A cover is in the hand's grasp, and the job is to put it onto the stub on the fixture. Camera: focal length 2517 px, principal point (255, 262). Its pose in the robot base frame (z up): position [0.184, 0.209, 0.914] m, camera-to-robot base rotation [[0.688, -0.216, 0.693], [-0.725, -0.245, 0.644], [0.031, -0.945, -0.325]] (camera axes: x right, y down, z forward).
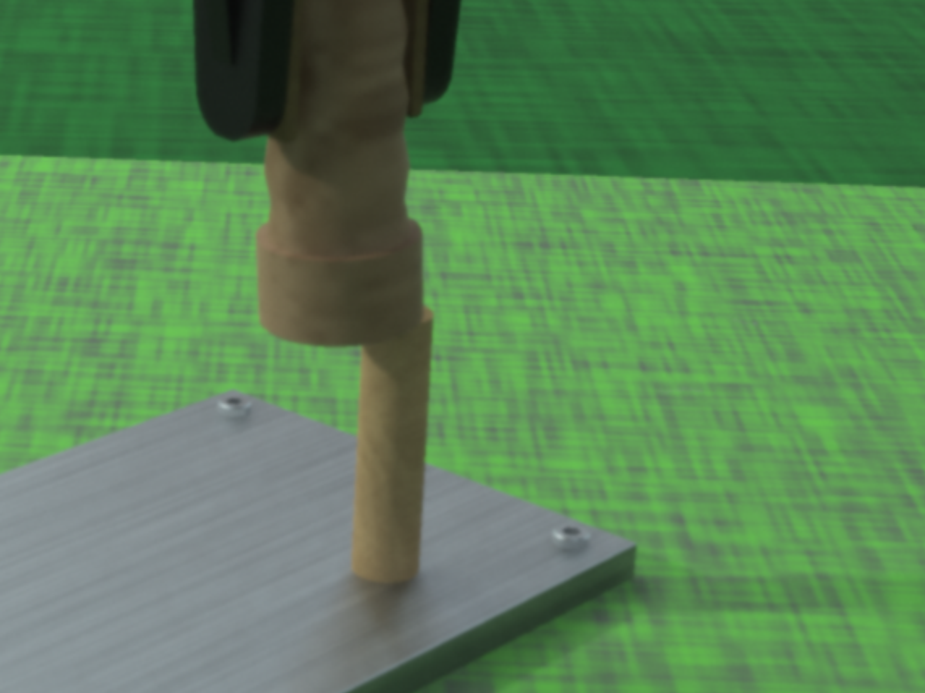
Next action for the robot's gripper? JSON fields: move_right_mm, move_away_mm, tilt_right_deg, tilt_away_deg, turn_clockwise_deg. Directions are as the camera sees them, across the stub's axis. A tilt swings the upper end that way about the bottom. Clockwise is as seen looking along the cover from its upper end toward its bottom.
{"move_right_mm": 6.2, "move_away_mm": 6.7, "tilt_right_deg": 4, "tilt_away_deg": 1, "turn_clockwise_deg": 0}
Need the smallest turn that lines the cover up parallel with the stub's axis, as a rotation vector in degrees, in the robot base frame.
[2, 3, 0]
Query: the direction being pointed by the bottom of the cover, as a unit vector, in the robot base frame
[0.06, -0.04, -1.00]
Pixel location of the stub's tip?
(398, 312)
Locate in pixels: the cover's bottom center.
(341, 317)
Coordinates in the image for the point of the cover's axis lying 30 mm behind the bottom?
(333, 46)
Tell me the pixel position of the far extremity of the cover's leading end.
(343, 289)
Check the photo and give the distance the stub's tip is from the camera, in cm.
27.6 cm
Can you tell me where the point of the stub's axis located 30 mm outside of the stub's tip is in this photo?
(412, 46)
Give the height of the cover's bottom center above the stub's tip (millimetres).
1 mm
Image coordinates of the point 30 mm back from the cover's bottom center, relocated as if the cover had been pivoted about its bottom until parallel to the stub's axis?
(353, 45)
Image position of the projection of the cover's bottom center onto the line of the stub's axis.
(399, 299)
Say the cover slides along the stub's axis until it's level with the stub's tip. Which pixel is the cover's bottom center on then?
(340, 330)
